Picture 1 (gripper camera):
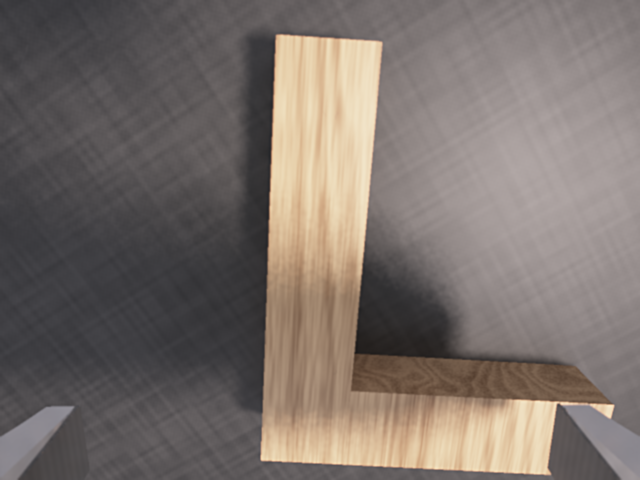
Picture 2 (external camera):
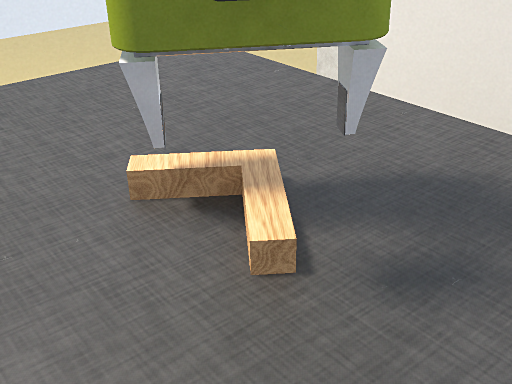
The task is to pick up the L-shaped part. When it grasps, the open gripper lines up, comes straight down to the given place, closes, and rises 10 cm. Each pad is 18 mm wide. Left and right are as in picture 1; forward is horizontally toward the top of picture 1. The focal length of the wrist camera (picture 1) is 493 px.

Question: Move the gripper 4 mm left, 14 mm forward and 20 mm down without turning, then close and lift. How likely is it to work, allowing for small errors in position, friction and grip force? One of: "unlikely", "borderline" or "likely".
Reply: borderline
